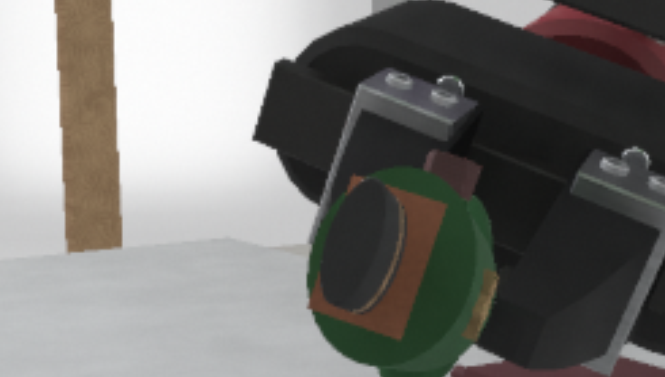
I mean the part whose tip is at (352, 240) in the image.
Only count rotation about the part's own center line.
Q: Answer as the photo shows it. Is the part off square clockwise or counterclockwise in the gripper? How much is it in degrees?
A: Counterclockwise, 5°
